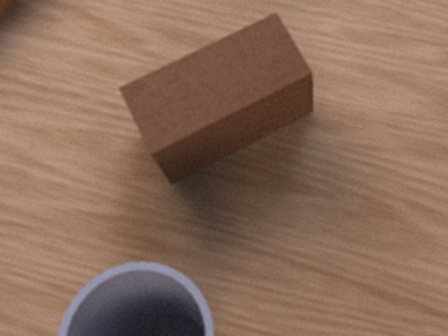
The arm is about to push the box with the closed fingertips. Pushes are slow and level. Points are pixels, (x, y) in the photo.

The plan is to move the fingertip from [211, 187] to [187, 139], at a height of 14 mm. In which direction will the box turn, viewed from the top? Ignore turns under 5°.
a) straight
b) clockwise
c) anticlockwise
b
